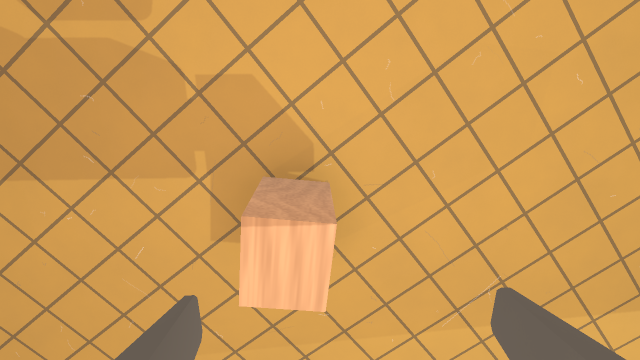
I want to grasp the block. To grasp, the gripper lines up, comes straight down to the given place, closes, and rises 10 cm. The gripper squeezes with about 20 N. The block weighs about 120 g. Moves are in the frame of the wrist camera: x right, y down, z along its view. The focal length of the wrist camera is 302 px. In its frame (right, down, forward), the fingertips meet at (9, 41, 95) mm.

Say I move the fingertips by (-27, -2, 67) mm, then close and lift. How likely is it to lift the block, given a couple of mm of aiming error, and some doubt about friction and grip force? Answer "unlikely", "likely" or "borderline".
borderline

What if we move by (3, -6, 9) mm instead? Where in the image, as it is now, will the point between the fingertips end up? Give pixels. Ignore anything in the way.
(355, 282)

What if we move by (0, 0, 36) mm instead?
(340, 274)

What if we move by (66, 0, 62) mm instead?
(464, 259)

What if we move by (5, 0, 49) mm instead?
(350, 266)

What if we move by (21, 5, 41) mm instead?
(386, 281)

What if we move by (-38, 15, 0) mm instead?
(225, 359)
